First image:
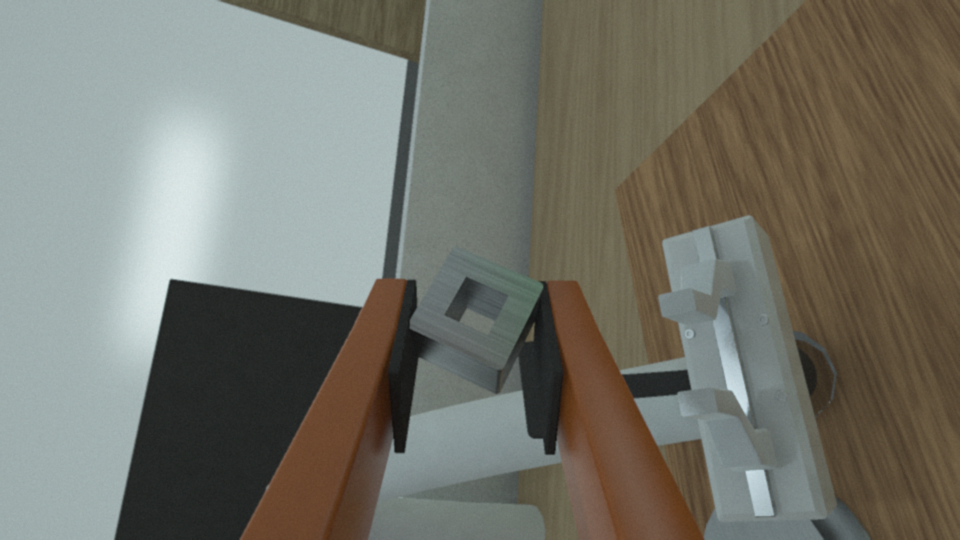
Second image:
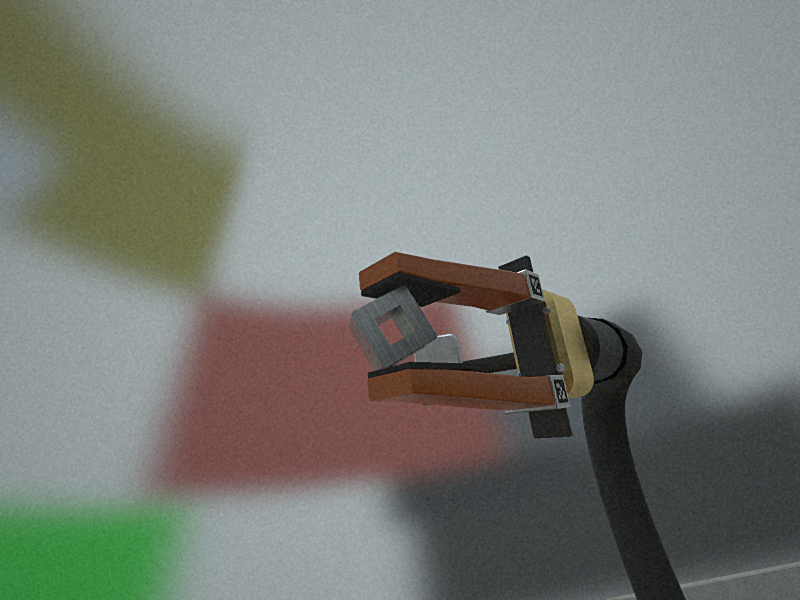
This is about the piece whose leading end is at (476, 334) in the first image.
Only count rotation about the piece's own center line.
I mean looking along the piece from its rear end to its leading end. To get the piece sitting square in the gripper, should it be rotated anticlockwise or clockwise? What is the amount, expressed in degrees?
26 degrees anticlockwise
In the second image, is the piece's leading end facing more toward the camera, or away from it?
Toward
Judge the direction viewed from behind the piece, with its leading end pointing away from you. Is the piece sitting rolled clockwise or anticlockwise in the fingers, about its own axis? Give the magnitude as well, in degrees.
26 degrees clockwise
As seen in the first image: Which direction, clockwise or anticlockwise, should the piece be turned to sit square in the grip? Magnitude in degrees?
26 degrees anticlockwise
